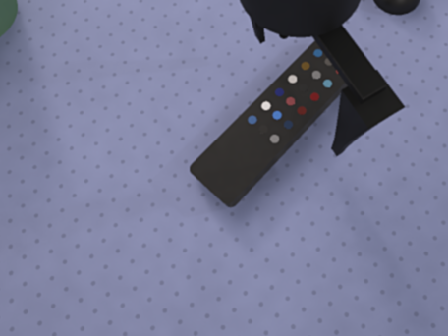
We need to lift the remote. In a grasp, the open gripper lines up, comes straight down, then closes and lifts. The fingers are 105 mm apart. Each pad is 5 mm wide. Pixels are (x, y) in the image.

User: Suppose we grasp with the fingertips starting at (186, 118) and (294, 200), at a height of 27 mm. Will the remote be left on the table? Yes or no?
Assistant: Yes
